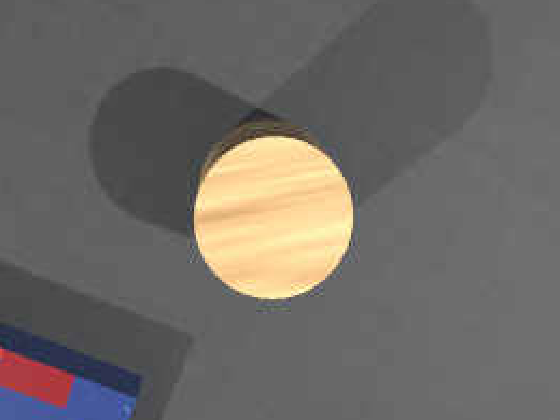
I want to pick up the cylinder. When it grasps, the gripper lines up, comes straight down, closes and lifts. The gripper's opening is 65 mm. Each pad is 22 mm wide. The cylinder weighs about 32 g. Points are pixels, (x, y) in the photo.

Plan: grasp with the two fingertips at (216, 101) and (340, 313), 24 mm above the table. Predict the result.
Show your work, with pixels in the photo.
Way in: clear.
The fingers overlap it by 21 mm from their tips.
Width at the pads: 38 mm
Once gripped, the pads press on it head-on.
Weight: about 32 g
Center of mass: (269, 204), 2 mm horizontally from the middle of where it's gripped
The pads can hold that.
Answer: It's held firmly, and lifts cleanly.
